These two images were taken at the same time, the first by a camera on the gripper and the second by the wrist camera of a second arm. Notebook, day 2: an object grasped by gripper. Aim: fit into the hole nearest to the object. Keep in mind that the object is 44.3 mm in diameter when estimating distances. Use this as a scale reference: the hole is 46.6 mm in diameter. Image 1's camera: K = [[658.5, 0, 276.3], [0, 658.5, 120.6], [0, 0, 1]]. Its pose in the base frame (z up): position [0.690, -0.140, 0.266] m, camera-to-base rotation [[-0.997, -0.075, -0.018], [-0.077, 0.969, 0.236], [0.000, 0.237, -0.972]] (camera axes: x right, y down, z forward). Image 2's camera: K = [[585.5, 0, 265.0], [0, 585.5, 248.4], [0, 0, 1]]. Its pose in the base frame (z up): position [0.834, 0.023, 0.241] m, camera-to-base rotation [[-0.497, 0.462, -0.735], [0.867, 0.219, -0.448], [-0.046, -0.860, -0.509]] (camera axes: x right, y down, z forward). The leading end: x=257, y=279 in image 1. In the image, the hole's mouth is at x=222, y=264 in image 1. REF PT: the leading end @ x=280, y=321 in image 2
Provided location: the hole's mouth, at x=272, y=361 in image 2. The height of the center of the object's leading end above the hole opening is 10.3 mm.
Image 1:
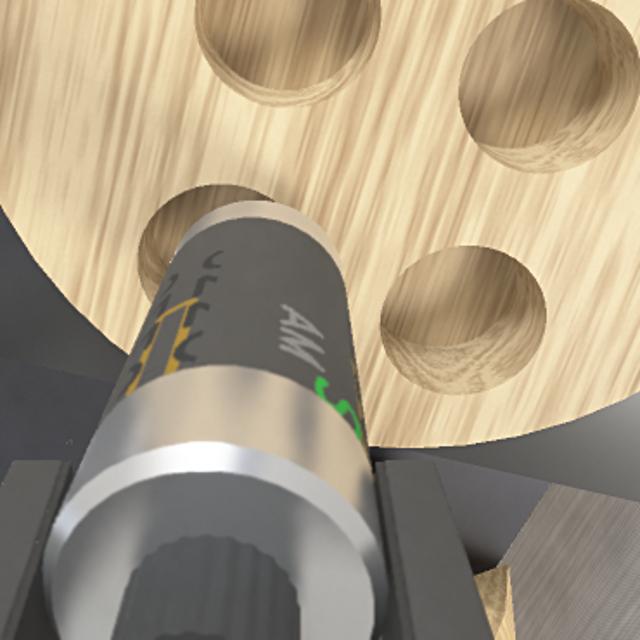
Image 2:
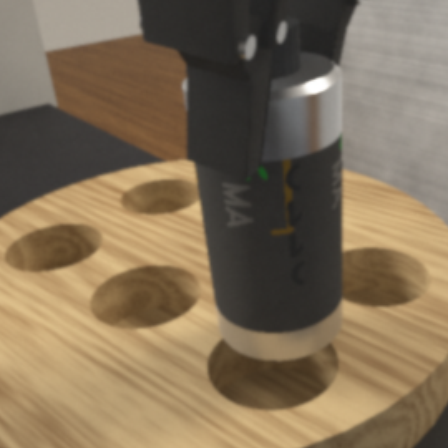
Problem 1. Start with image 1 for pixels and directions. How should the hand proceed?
Tilt the object's rear end 2 degrees right, pivoting on its leading end. Move the object 9.6 mm left and 2.1 mm to the far side. Then push it straight in.

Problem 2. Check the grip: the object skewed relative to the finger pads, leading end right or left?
Right
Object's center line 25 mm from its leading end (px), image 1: x=250, y=330
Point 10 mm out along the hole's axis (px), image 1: x=219, y=281
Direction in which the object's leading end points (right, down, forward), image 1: [0.03, -0.22, 0.97]
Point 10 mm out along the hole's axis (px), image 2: x=271, y=339
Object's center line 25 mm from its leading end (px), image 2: x=276, y=263
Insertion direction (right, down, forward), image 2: [0.05, 0.86, 0.51]
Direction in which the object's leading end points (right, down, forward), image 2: [0.07, 0.84, 0.53]
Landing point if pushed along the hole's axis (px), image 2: x=281, y=344
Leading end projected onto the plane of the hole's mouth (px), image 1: x=258, y=261

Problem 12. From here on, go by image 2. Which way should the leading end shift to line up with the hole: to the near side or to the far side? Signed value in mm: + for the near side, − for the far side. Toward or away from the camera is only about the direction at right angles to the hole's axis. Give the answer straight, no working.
9.2

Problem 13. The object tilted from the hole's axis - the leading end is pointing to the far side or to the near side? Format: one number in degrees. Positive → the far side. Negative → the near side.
1

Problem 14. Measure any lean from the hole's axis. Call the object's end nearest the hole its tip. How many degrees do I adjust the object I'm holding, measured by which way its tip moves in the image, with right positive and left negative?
-2°

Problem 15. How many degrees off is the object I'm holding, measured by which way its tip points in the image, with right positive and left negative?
2°
